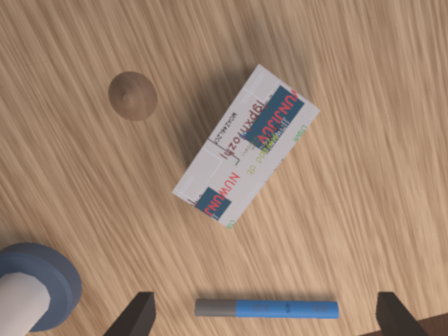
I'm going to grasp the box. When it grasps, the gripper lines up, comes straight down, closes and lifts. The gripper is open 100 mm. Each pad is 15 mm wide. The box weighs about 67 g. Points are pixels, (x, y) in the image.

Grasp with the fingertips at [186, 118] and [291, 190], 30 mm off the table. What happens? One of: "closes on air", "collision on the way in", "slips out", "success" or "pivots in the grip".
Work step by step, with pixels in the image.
Way in: clear.
The fingers overlap it by 14 mm from their tips.
Width at the pads: 53 mm
Once gripped, the pads press on it head-on.
Weight: about 67 g
Center of mass: [245, 146], 6 mm horizontally from the middle of where it's gripped
The pads can hold that.
Answer: success
